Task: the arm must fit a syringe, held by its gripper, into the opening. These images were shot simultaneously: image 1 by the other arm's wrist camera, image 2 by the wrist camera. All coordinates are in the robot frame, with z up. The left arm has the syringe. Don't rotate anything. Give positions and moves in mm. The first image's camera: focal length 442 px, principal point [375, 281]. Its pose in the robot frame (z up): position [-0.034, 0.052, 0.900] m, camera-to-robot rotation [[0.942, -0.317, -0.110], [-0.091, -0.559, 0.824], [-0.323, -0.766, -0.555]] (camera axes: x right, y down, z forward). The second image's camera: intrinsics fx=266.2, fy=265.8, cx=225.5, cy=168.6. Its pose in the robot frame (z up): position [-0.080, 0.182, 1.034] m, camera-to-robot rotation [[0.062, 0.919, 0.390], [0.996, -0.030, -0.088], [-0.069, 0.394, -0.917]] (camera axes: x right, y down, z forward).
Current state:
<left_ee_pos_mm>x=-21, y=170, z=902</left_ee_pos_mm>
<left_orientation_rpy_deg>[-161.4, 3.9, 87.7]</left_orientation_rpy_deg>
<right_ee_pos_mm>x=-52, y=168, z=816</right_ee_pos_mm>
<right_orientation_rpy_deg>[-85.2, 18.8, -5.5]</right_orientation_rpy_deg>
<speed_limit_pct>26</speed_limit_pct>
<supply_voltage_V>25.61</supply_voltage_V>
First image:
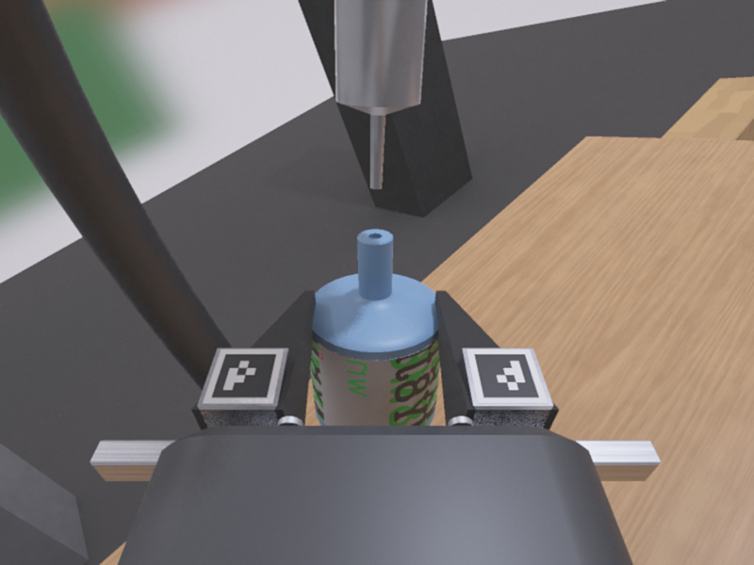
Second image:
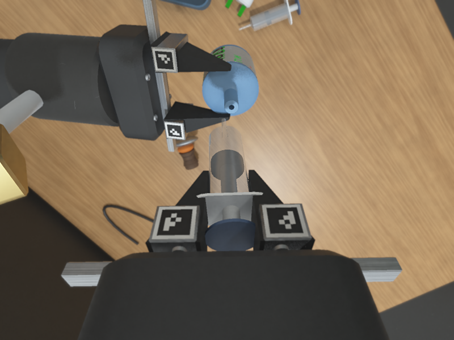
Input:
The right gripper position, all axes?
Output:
x=-52, y=168, z=816
